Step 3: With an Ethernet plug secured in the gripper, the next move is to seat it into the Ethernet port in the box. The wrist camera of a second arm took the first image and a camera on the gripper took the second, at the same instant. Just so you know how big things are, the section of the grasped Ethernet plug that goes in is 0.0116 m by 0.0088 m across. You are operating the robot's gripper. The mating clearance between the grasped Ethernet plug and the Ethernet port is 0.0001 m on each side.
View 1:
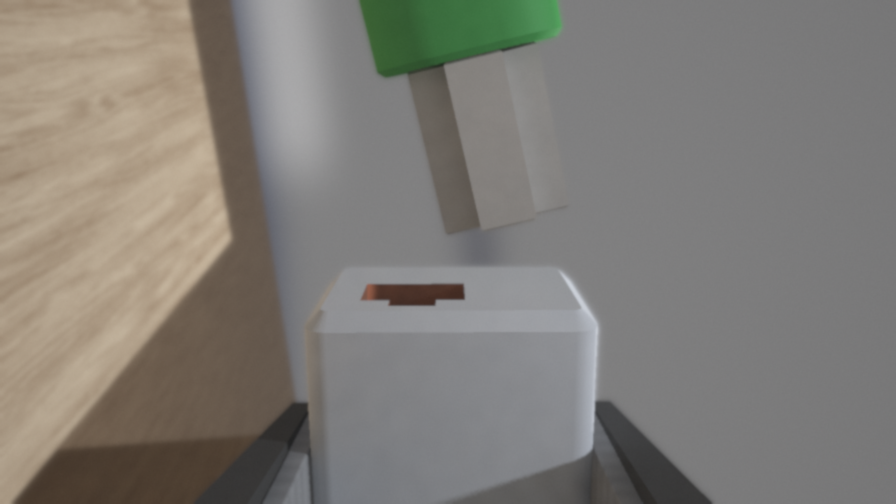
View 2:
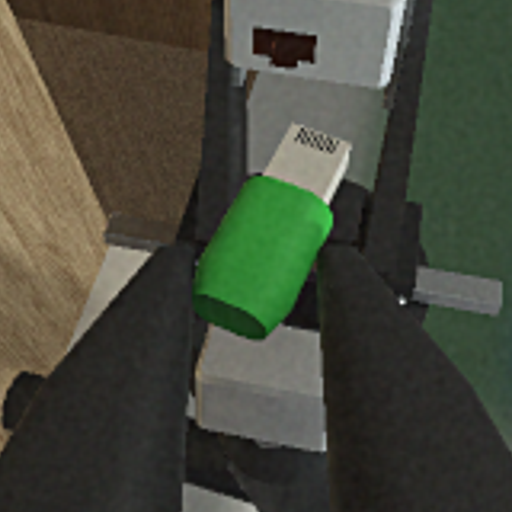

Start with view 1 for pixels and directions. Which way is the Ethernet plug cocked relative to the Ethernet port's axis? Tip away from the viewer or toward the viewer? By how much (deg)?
1° away
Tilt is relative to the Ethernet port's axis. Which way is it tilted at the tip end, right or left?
right
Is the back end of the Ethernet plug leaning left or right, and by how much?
Left, 13°
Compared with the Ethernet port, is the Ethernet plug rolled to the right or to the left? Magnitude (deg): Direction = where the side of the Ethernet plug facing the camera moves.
0°
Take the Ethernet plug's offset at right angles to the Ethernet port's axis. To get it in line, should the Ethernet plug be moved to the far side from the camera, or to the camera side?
To the far side from the camera, 12.6 mm.
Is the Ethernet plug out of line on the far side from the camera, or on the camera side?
On the camera side, 12.6 mm.
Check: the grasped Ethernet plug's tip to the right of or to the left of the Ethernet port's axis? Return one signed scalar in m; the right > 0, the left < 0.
0.0096
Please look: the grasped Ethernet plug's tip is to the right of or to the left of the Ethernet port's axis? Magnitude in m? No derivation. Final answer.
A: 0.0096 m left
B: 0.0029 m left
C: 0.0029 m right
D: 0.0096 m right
D
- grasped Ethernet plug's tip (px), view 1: (504,215)
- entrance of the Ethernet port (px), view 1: (414,291)
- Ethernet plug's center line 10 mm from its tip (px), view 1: (482,112)
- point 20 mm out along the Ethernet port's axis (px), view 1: (411,118)
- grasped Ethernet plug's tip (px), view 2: (320,143)
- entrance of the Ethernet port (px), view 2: (283,45)
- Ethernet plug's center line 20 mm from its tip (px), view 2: (277,224)
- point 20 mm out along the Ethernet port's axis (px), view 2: (262,124)
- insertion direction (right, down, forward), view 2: [0.21, -0.78, 0.59]
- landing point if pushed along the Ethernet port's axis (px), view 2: (329,100)
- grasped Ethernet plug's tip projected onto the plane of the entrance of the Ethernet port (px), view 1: (503,326)
